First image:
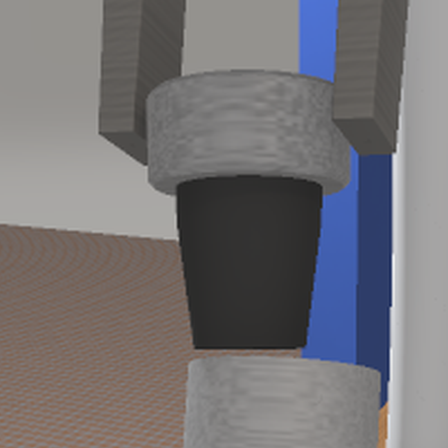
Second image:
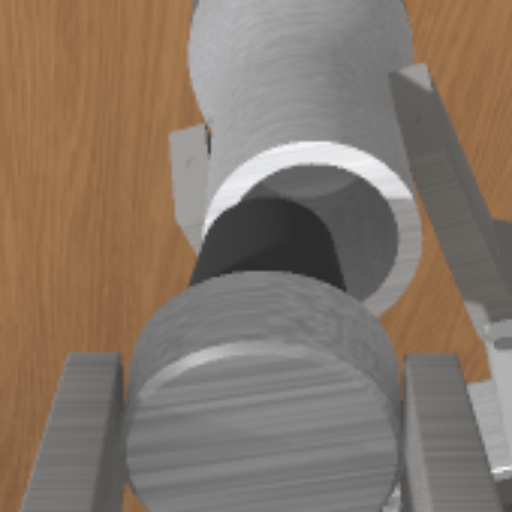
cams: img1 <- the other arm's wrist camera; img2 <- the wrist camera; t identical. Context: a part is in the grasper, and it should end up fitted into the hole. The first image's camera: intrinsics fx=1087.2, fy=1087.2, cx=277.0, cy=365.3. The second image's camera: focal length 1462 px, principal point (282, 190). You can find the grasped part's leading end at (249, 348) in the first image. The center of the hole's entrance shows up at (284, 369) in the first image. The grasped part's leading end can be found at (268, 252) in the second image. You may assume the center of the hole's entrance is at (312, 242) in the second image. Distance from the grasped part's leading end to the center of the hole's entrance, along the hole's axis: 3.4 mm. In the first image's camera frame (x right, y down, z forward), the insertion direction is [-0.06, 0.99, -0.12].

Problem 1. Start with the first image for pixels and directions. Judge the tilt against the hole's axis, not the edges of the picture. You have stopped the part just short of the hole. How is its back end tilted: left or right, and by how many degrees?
Left, 4°
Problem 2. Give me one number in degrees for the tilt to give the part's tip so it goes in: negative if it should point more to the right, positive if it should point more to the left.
+4°
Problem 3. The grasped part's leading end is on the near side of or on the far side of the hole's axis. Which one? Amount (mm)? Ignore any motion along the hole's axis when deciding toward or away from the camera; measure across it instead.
2.1 mm to the far side
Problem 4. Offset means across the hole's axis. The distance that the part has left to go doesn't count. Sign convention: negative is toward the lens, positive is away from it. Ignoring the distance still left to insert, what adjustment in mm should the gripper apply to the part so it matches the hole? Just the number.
-2.1
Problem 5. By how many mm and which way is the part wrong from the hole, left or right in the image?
6.0 mm left
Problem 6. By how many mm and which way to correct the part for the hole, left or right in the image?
6.0 mm right
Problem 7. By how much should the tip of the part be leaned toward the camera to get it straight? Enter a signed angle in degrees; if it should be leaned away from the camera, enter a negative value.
7°
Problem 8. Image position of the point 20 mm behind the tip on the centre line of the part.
(249, 229)
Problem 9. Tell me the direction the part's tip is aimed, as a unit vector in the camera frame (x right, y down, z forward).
[0.00, 1.00, 0.00]
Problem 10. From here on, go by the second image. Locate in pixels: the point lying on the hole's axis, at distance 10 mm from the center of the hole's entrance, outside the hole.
(314, 275)
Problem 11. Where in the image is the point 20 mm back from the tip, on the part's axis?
(265, 340)
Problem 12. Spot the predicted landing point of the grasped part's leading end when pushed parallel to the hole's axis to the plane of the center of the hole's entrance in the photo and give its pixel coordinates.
(268, 241)
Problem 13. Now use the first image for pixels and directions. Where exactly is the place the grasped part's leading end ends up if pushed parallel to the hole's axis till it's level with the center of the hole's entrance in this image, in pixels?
(248, 368)
